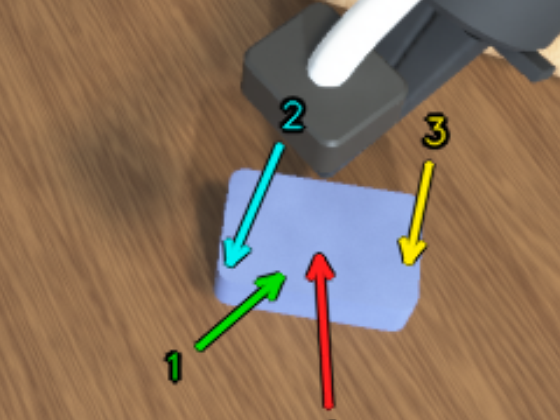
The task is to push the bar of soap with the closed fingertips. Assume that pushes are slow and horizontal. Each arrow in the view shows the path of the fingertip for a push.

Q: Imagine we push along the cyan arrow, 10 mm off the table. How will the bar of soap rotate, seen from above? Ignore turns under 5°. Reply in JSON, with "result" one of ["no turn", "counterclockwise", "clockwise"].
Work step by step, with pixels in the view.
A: The push goes from (279, 146) to (230, 262).
In the view, it goes mostly down.
The center of mass is at (317, 249).
The push's line passes left of the center of mass.
Pushing down, left of the center of mass, turns it counterclockwise.
Answer: {"result": "counterclockwise"}
